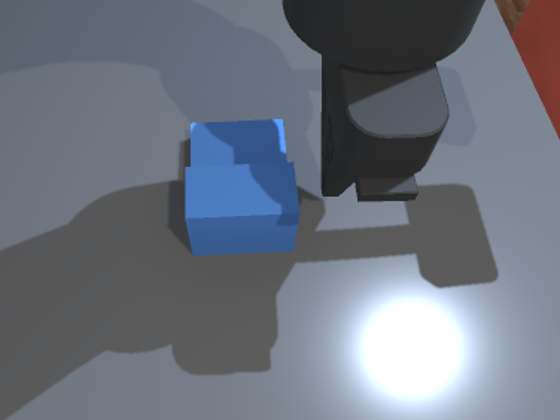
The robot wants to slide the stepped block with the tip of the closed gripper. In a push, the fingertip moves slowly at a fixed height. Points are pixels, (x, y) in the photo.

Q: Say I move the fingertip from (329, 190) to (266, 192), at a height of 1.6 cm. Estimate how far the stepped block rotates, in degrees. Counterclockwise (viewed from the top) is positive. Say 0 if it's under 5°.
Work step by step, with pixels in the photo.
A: In the photo, it goes mostly left.
The center of mass is at (240, 190).
The push's line passes through the center of mass.
Pushing left, through the center of mass, slides it with almost no turn.
Answer: 0
